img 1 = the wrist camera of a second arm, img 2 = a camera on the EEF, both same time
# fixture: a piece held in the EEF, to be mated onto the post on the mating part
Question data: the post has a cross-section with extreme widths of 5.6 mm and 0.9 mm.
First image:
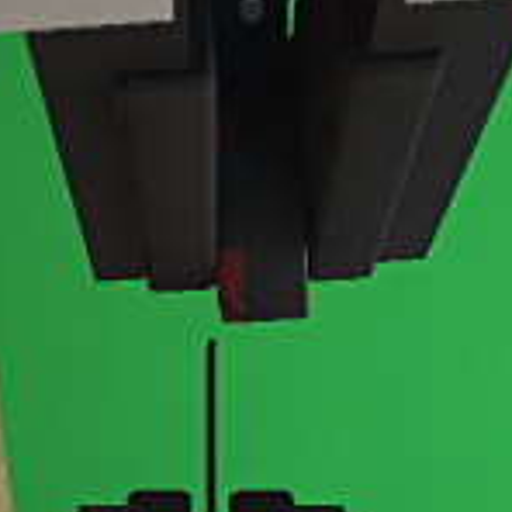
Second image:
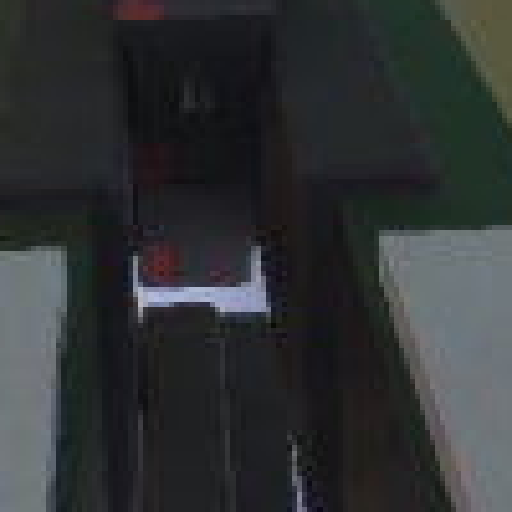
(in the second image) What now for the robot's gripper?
Tilt the piece's tail end 3.7 deg right, pivoting on its leading end. Twist it 4.7 deg clockwise, as seen from its tail end. Shift the piece 4.7 mm left and 6.8 mm toward the camera. Then guide it straight on.
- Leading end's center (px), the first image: (260, 307)
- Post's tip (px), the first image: (211, 344)
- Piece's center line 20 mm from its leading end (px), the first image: (250, 124)
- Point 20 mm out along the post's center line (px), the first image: (211, 152)
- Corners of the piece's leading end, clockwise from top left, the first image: (216, 298), (294, 292), (310, 319), (221, 325)
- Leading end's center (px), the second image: (190, 206)
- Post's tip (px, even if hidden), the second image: (124, 291)
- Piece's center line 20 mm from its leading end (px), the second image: (190, 83)
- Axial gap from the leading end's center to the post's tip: 2.6 mm
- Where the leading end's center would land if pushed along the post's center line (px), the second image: (189, 219)
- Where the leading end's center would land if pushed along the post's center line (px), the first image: (260, 330)
